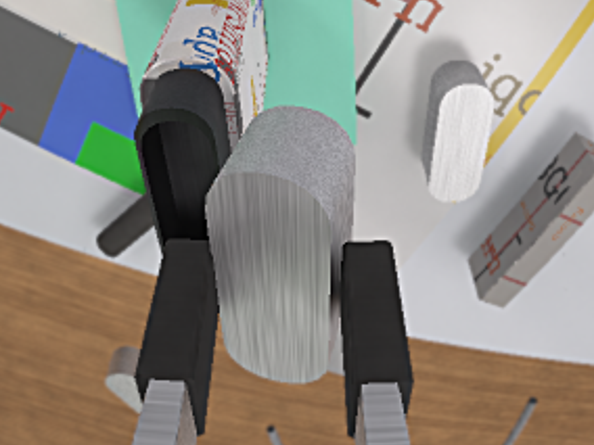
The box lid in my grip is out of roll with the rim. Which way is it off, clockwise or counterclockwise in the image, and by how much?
Clockwise, by 3°.

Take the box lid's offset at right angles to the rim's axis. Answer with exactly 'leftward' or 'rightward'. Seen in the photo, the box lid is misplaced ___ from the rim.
rightward

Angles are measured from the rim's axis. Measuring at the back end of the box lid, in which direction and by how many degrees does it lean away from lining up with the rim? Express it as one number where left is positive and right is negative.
+15°

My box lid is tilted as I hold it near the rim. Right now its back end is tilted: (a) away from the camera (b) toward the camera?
a

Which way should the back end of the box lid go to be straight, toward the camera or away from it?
Toward the camera, by 4°.

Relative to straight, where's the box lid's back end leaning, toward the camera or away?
It's leaning away from the camera.

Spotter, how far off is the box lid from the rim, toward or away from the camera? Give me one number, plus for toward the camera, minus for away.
+8.0 mm

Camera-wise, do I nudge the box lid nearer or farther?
farther

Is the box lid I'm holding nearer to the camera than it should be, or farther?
It's nearer than it should be.
